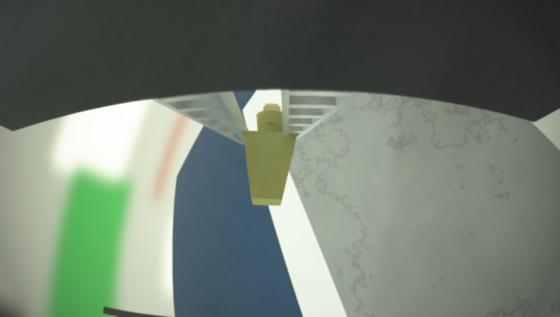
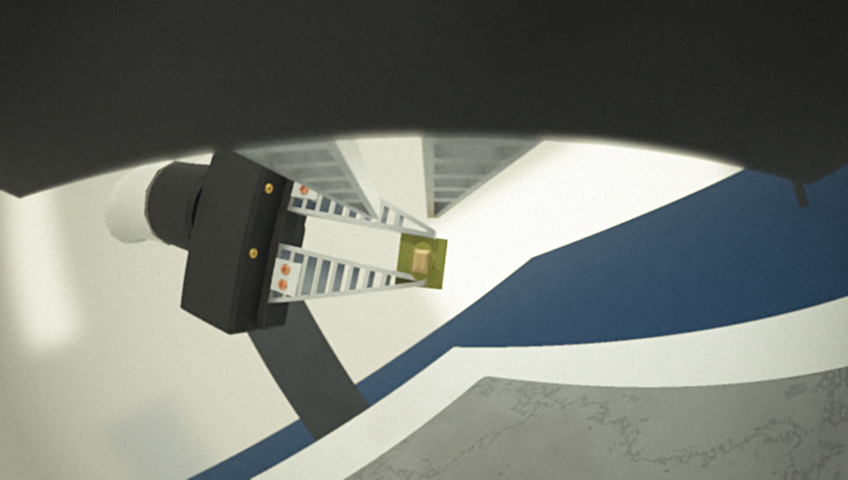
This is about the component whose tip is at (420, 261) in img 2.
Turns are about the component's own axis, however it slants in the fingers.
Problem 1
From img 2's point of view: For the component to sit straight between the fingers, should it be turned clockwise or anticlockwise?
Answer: Clockwise
